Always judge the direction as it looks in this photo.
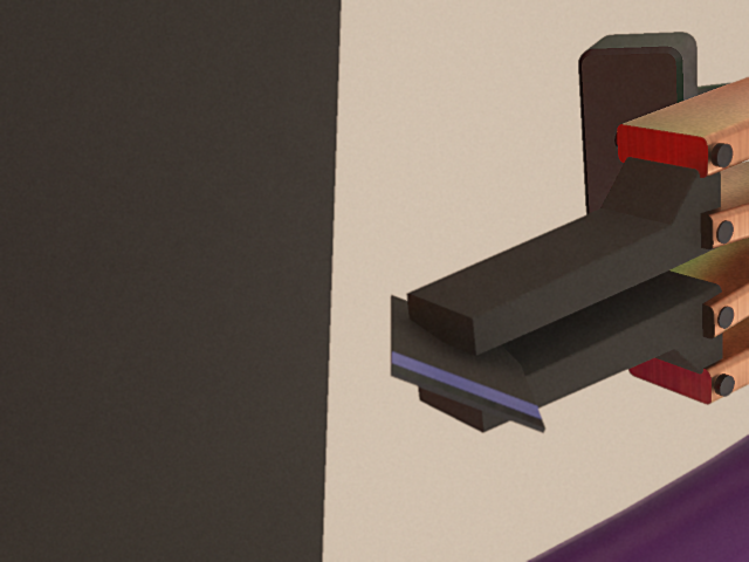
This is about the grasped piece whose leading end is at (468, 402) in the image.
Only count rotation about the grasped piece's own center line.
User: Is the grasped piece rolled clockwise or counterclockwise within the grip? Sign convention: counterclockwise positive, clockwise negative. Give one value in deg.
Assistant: -28
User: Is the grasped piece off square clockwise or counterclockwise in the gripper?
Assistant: clockwise
